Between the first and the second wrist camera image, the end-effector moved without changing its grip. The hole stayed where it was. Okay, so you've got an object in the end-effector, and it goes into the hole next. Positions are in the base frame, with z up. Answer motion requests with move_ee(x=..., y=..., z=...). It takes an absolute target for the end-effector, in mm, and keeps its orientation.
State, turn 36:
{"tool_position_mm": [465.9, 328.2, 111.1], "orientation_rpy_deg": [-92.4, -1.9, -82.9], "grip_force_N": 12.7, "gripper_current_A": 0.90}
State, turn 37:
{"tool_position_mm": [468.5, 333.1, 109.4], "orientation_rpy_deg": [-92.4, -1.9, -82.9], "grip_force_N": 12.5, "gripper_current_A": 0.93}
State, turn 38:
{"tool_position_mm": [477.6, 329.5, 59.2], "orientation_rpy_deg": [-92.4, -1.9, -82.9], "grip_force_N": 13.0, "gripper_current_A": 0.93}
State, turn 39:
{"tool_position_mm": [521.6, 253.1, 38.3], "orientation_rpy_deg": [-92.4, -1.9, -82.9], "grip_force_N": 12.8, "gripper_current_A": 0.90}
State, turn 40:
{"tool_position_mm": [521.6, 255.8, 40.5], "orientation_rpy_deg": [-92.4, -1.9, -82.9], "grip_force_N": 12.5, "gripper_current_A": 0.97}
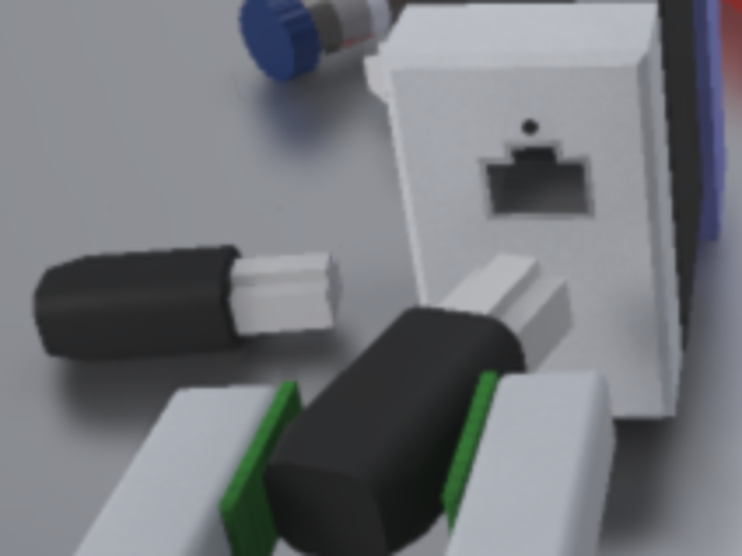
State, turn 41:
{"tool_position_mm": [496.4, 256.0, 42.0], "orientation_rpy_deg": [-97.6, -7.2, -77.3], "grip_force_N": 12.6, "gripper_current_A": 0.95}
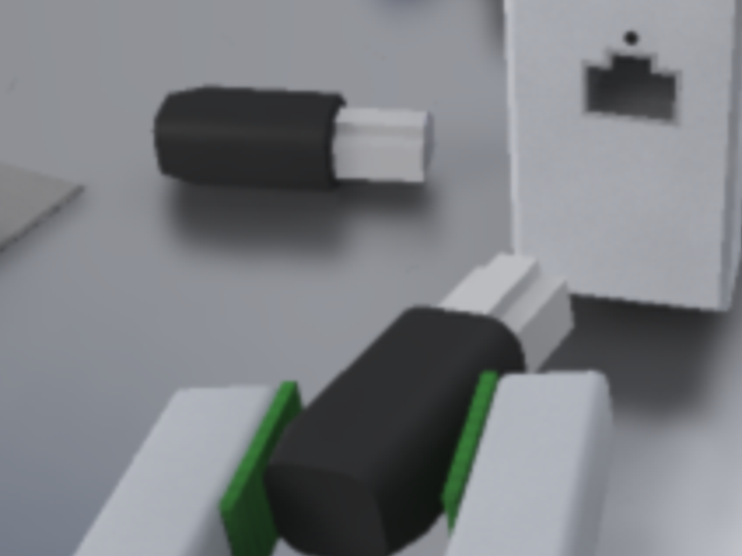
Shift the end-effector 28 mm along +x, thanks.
move_ee(x=524.4, y=256.0, z=42.0)

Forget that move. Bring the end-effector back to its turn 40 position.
move_ee(x=521.6, y=255.8, z=40.5)
